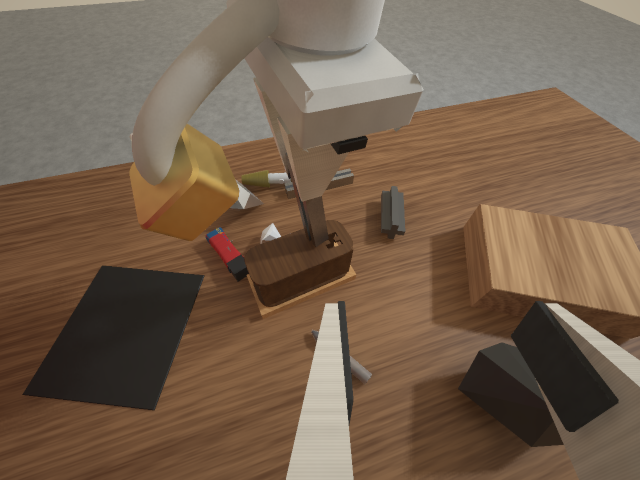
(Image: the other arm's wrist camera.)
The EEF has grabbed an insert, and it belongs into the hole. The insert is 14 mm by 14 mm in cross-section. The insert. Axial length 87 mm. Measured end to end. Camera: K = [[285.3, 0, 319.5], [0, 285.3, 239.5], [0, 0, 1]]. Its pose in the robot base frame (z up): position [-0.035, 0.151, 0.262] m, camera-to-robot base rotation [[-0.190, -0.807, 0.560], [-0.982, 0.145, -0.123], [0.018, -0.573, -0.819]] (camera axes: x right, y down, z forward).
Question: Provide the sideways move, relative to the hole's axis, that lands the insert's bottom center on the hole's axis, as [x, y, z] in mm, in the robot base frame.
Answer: [-3.0, -12.3, 0.0]
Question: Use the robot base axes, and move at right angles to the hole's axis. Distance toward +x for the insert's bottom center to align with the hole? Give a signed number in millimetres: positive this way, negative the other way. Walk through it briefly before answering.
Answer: Move to the right ≈ 12.7 mm, along [-0.24, -0.97, 0.00]
Move further from the camera ≈ 0.1 mm, along [0.97, -0.24, 0.00]
x: 12.7 × -0.24 + 0.1 × 0.97 = -3.0 mm
Final answer: -3.0
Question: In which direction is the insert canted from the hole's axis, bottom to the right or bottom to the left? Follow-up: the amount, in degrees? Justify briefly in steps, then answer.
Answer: Bottom at (317, 238)
30 mm back along its center line: (312, 214)
If it were straight, that would be at (317, 216)
The difference has a component of 5.5 px to the left
At about 1.26 px/mm, that's 5.5 / 1.26 = 4.4 mm
Its back end leans asin(4.4 / 30) = 8° that way, so its bottom points to the right
Final answer: right, 8°
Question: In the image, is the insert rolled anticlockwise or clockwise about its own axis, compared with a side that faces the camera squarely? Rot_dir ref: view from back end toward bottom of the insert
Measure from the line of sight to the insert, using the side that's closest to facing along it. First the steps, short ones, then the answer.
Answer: Across its bottom, its midline runs from (311, 242) to (323, 234)
Square to the camera, that would run from (309, 240) to (325, 236)
So it's rolled about 28° anticlockwise
Final answer: anticlockwise
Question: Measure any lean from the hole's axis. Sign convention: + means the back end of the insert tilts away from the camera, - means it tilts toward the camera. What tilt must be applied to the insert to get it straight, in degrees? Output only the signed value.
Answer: -3
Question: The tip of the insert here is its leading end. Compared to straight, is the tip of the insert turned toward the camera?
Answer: Yes
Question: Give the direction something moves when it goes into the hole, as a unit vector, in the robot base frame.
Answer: [0.00, 0.00, -1.00]
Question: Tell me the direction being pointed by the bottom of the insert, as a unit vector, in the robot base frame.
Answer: [-0.09, -0.13, -0.99]
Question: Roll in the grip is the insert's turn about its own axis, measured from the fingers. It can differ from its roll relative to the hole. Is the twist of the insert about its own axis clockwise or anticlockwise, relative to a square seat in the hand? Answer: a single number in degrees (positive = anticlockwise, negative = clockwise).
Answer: 13
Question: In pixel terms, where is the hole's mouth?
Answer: (331, 240)
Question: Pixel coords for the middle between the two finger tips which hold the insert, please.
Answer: (303, 185)
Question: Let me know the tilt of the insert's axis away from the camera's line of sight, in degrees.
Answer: 40°
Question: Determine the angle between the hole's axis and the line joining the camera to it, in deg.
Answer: 35°
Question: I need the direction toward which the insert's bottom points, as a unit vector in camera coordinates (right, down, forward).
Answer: [0.12, 0.62, 0.78]
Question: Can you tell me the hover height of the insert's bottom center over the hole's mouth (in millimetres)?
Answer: 2.1 mm
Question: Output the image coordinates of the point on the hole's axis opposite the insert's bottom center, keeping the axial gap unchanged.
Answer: (331, 239)
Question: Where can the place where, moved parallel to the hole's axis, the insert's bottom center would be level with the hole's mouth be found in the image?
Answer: (317, 239)
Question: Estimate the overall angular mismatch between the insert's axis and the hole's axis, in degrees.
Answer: 9°
